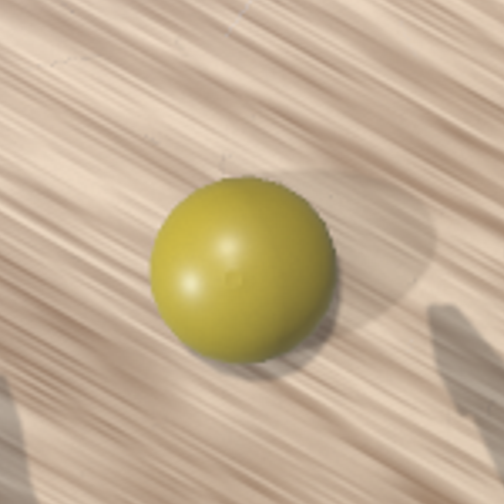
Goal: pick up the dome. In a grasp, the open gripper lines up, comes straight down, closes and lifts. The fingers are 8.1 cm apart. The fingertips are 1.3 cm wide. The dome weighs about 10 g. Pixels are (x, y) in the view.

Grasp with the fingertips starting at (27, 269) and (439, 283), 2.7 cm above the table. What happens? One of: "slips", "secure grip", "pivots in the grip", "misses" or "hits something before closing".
misses
